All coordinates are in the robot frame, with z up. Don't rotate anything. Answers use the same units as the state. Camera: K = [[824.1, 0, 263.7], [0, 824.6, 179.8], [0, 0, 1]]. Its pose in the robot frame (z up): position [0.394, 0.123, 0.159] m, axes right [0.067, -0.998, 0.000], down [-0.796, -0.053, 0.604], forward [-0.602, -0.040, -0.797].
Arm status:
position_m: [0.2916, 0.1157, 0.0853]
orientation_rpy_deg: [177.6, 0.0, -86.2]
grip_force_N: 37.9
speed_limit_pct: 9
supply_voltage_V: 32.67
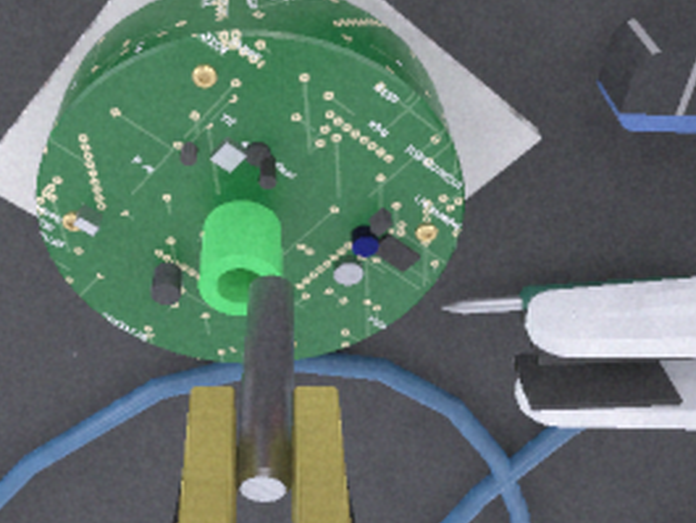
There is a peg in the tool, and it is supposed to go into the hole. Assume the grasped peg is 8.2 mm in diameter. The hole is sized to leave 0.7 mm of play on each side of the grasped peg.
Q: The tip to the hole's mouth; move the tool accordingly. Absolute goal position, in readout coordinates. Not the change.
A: [0.2805, 0.1209, 0.0740]
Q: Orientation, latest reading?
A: [177.6, 0.0, -86.2]
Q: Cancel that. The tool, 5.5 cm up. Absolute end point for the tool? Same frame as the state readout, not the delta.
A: [0.2916, 0.1157, 0.1403]
